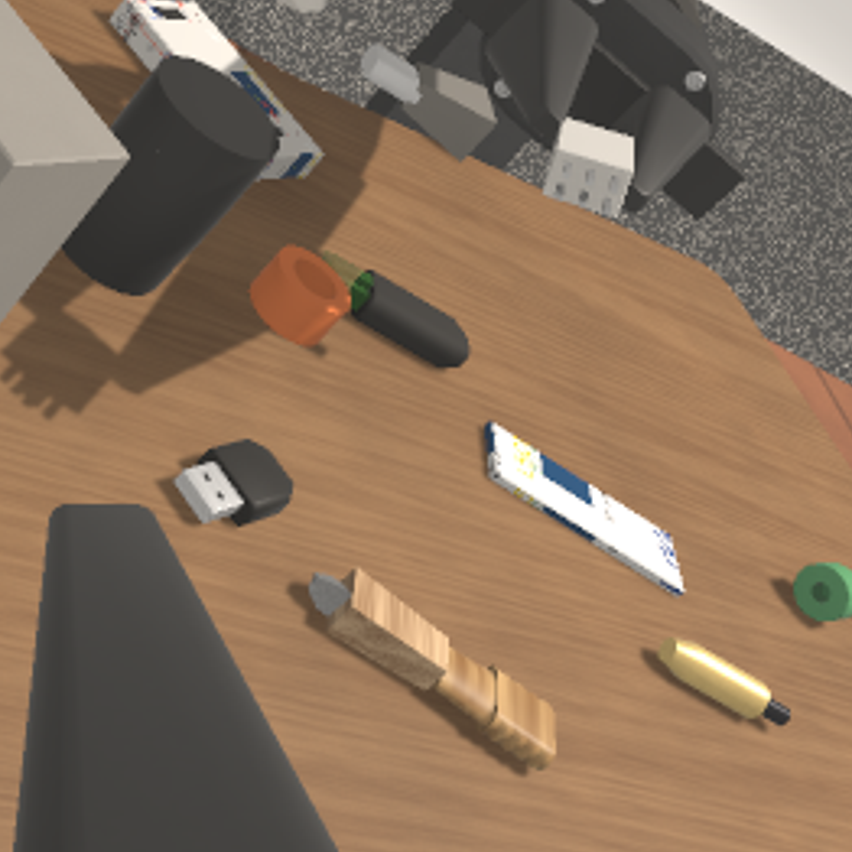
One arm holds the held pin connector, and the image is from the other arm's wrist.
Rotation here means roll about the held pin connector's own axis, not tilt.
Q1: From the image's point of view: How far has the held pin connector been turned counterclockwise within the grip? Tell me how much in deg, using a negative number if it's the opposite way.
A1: 25.9

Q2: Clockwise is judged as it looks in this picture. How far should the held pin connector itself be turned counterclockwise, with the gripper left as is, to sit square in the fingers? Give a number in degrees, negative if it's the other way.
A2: -25.9

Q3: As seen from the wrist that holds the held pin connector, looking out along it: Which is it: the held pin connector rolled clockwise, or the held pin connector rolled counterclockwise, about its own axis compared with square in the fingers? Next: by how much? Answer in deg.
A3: 25.9 degrees clockwise

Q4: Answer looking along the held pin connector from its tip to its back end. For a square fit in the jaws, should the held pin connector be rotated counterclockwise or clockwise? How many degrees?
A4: 25.9 degrees clockwise
